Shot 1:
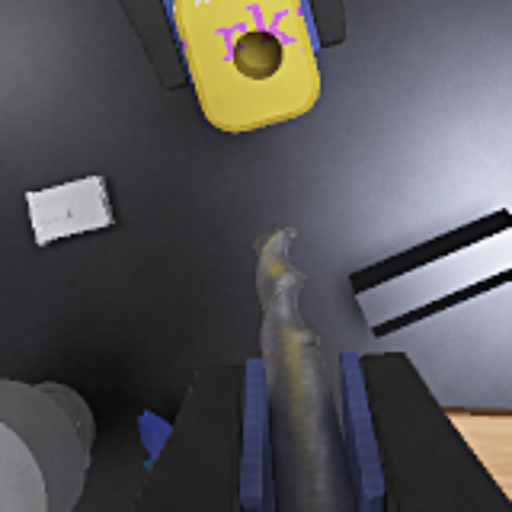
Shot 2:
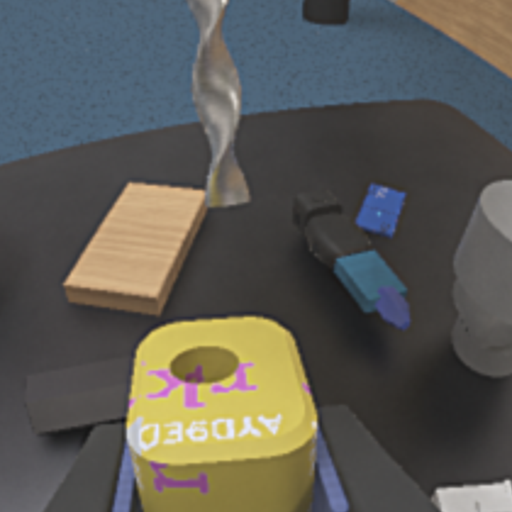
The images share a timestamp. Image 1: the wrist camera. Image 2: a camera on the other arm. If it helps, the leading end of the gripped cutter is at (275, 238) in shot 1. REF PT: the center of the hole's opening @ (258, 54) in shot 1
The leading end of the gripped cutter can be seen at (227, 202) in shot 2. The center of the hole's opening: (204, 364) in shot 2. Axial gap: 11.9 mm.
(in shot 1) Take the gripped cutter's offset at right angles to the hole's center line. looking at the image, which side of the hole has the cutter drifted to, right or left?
right
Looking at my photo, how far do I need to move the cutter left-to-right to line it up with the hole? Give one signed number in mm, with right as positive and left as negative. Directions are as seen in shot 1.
-2.4 mm
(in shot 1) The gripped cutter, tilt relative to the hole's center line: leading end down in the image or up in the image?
up
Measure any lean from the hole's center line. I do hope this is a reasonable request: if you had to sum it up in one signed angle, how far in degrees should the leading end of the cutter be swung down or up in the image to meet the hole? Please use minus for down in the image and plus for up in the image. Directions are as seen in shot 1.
-3°
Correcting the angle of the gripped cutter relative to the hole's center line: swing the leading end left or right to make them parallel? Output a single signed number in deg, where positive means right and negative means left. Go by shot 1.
3
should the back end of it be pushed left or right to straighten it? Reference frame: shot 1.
left
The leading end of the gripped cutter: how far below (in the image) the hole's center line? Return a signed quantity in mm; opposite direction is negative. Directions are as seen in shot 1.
30.8
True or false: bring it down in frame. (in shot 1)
False
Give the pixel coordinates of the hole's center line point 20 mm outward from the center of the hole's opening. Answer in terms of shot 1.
(255, 66)
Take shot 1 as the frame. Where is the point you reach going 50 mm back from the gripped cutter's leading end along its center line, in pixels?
(299, 398)
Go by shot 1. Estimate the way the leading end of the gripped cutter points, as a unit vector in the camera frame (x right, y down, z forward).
[-0.11, -0.47, 0.88]
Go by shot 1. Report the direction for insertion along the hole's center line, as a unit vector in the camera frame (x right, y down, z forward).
[-0.06, -0.43, 0.90]
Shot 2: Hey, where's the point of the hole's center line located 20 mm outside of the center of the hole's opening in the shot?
(191, 215)
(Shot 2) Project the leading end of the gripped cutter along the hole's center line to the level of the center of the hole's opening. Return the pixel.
(231, 267)
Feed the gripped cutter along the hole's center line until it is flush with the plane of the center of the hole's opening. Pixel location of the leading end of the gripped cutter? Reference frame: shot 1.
(274, 217)
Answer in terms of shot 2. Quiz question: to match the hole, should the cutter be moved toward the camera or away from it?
Toward it
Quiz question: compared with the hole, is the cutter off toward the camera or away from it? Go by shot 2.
Away from it
